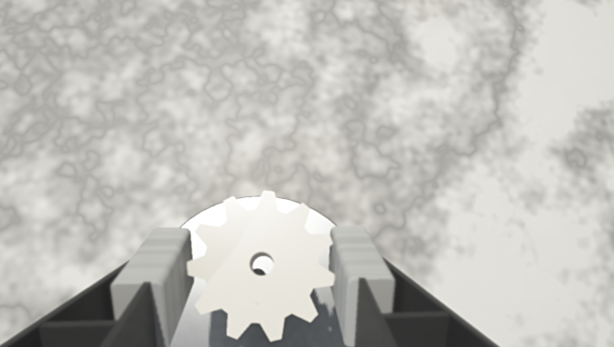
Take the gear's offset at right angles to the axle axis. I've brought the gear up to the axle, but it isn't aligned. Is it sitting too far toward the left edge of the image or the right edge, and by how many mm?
The right edge, 2.4 mm
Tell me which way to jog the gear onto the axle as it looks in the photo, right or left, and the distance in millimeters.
Left, 2.4 millimeters
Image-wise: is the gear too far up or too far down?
Too far up
